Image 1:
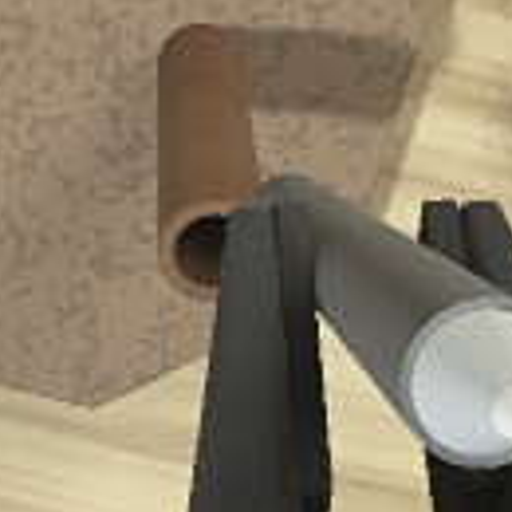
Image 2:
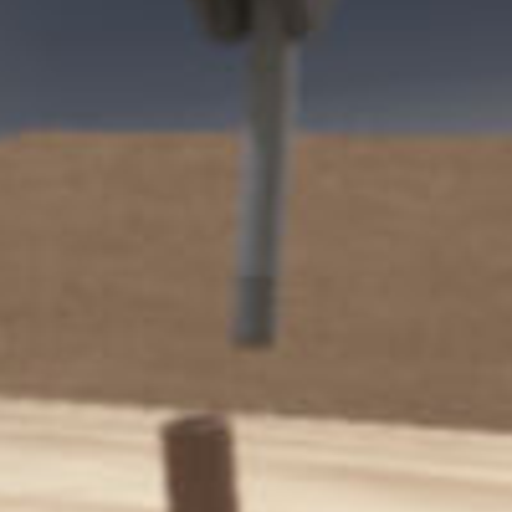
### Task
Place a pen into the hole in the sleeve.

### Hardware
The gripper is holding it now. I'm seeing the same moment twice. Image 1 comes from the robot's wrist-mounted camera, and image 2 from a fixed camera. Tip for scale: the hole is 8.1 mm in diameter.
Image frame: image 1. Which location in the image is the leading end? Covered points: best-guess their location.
(288, 210)
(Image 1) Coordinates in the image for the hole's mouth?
(214, 252)
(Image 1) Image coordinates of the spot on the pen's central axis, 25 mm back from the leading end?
(317, 235)
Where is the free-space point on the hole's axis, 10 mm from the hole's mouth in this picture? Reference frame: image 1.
(217, 295)
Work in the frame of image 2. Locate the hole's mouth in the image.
(195, 420)
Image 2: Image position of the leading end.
(253, 346)
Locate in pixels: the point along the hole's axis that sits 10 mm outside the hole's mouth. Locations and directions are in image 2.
(189, 356)
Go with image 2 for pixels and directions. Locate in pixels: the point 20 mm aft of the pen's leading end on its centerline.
(262, 215)
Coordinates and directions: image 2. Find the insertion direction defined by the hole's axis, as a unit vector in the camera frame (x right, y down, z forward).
[0.12, 0.95, 0.28]
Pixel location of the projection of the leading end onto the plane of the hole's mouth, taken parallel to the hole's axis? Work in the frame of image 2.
(258, 408)
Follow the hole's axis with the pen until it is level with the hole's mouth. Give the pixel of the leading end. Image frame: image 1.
(281, 172)
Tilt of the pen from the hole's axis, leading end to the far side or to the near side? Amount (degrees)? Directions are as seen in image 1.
18° to the far side
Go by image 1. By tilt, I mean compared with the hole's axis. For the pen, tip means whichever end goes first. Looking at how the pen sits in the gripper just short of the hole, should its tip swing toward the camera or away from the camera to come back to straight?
Its tip should swing 18° toward the camera.
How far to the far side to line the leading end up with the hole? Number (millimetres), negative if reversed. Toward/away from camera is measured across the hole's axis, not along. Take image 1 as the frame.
7.8
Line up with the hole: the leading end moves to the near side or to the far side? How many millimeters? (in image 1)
7.8 mm to the far side
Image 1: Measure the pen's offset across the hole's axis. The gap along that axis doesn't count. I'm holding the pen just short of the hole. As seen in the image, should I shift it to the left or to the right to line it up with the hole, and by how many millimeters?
To the left, 7.6 mm
